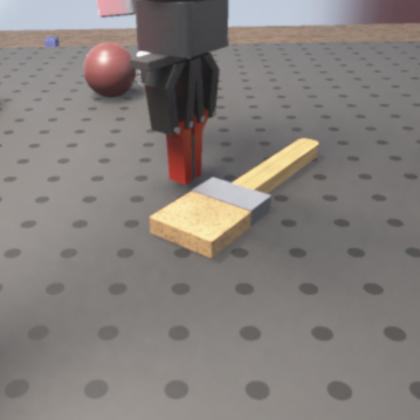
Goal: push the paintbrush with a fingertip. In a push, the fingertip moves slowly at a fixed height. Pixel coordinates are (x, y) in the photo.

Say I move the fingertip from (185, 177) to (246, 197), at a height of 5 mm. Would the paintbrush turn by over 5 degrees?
No
